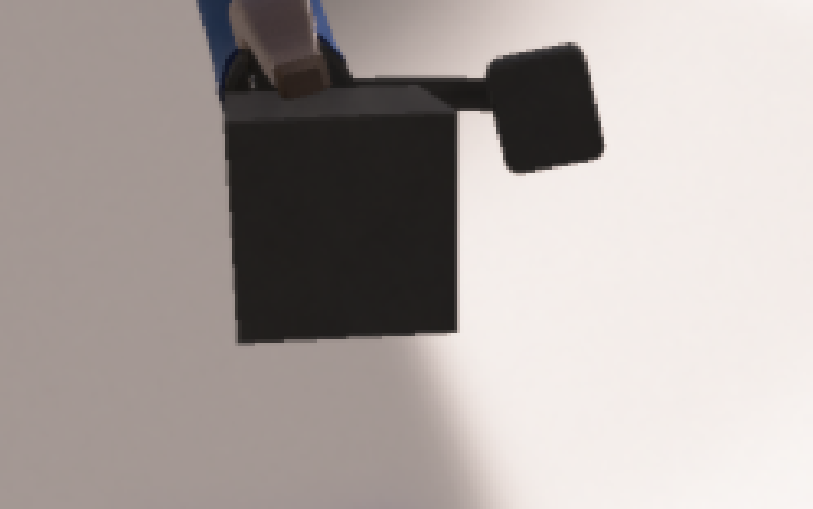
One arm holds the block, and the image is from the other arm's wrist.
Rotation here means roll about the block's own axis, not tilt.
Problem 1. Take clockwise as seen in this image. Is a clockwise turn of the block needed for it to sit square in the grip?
No

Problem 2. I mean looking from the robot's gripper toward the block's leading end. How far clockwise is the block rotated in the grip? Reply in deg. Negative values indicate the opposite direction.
-12

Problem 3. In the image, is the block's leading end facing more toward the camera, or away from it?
Toward
